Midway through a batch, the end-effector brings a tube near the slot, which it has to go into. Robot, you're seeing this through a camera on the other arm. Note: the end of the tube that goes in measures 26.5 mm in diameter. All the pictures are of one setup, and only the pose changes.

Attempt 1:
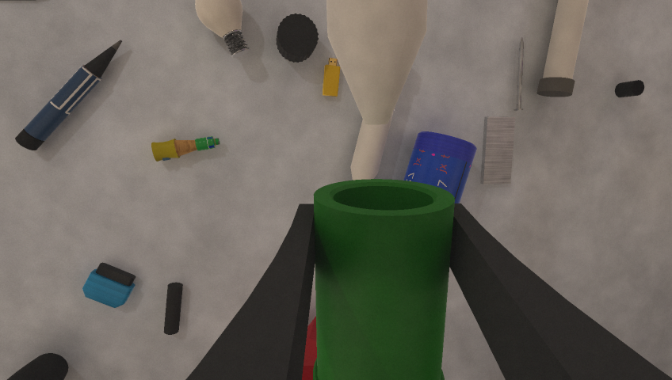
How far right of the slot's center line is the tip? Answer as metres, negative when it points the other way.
-0.0023

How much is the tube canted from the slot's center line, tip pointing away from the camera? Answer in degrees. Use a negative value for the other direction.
+1

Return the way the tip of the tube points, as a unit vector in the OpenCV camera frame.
[0.03, 0.96, 0.26]

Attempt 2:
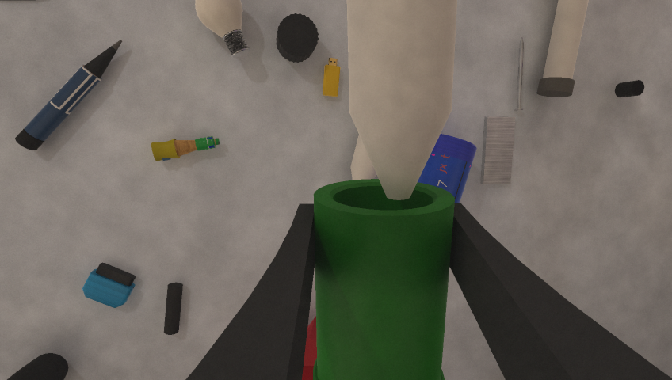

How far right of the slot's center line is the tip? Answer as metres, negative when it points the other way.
+0.0046

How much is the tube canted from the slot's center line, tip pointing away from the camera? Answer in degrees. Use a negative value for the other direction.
+2

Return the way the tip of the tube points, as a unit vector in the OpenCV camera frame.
[0.04, 0.96, 0.28]

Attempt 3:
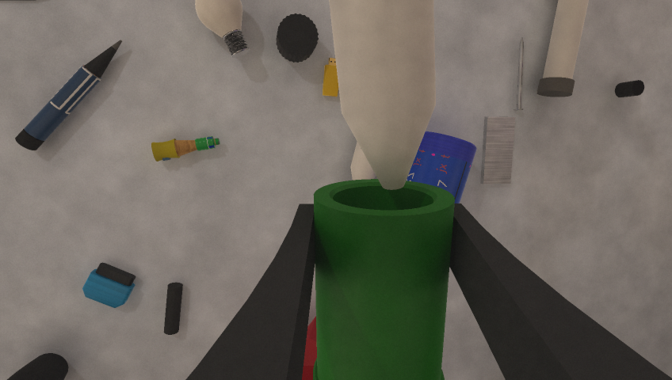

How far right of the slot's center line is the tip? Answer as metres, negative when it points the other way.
+0.0031

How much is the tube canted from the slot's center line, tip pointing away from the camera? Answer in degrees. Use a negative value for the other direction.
+7

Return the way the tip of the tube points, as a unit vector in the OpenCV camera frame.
[0.12, 0.93, 0.35]

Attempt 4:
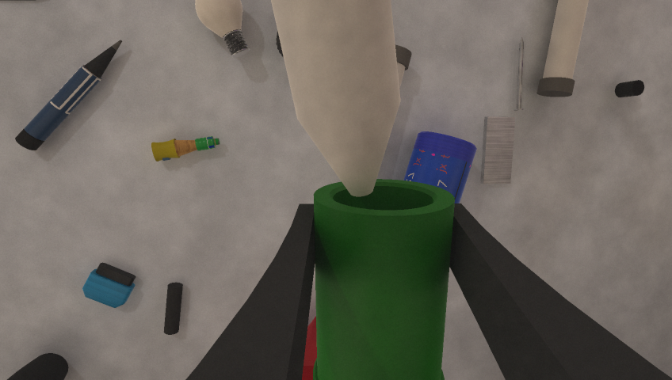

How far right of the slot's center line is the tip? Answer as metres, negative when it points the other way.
-0.0061

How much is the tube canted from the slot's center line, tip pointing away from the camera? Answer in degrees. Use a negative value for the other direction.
+12

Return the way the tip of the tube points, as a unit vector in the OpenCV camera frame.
[0.17, 0.89, 0.42]

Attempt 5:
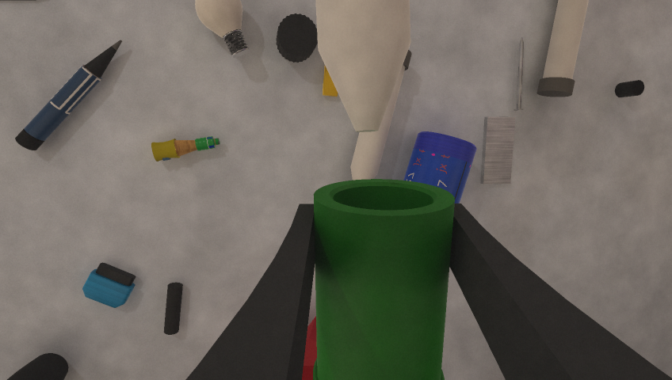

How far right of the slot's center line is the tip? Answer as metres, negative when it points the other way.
-0.0050

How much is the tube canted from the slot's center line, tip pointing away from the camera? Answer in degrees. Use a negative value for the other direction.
-9

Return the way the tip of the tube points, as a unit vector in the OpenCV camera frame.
[0.05, 1.00, 0.08]
